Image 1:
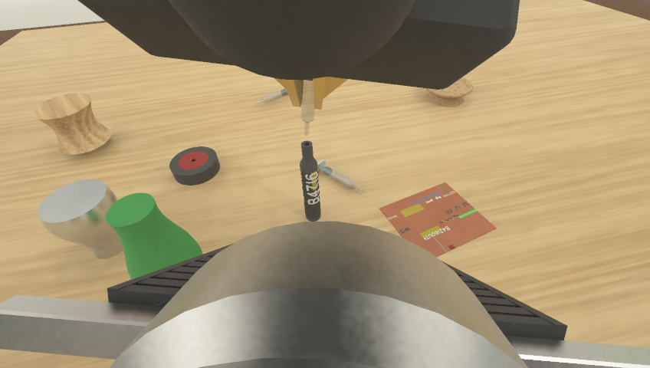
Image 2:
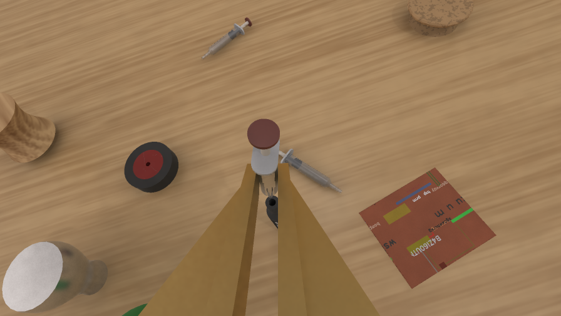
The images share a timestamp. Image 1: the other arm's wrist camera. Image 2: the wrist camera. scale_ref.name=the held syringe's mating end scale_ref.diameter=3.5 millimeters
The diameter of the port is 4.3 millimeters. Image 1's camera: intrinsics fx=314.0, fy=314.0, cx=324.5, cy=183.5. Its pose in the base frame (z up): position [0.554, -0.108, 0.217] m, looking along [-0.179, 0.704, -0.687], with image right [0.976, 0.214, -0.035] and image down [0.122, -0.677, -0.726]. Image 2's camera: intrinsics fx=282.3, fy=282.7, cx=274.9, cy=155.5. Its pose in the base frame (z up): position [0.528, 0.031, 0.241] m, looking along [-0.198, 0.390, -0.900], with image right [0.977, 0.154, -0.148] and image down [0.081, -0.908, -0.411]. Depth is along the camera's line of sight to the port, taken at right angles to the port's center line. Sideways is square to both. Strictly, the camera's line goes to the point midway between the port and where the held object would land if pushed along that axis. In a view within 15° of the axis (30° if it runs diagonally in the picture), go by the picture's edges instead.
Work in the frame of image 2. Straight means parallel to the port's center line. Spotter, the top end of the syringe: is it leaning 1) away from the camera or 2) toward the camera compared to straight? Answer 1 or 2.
2

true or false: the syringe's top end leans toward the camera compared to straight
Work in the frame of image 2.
true

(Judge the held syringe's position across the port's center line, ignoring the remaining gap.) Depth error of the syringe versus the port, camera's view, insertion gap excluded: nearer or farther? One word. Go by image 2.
farther

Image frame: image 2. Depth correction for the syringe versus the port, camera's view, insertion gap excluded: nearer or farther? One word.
nearer

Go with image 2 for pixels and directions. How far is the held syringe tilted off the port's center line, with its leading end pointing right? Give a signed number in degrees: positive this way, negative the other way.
-7

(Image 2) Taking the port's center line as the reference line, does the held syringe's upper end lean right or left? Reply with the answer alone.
Right

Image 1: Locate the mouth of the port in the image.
(306, 144)

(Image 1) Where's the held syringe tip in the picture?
(306, 134)

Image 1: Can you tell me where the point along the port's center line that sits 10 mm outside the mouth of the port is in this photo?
(305, 132)

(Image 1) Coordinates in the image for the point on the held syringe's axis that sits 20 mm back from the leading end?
(307, 110)

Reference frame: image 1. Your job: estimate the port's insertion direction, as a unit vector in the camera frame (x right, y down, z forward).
[0.04, 0.73, 0.69]

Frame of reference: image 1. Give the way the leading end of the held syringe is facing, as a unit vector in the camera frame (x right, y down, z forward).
[-0.10, 0.71, 0.69]

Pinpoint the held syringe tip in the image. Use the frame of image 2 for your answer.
(270, 195)

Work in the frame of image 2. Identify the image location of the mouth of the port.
(272, 202)

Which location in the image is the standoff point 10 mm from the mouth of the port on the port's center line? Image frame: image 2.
(269, 197)

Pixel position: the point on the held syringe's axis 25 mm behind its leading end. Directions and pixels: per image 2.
(268, 180)

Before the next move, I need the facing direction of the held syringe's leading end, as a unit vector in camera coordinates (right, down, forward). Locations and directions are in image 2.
[0.02, 0.41, 0.91]

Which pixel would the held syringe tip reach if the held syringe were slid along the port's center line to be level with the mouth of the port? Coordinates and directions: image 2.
(272, 198)

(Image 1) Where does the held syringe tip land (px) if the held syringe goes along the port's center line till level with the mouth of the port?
(307, 142)

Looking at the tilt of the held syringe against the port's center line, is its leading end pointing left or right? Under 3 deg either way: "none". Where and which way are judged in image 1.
Left

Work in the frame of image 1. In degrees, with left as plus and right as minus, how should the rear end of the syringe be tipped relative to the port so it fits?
+7°
